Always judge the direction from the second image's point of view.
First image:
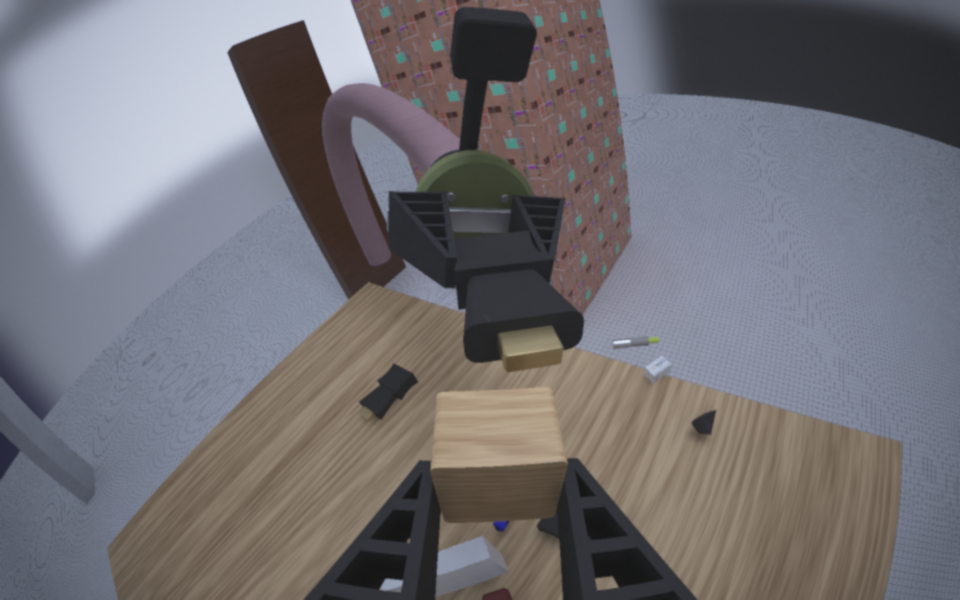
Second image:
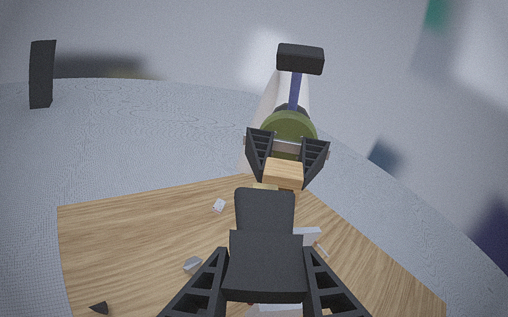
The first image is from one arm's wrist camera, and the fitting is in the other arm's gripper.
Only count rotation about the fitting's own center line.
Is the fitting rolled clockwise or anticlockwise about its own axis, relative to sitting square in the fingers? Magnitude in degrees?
Clockwise, 8.0°
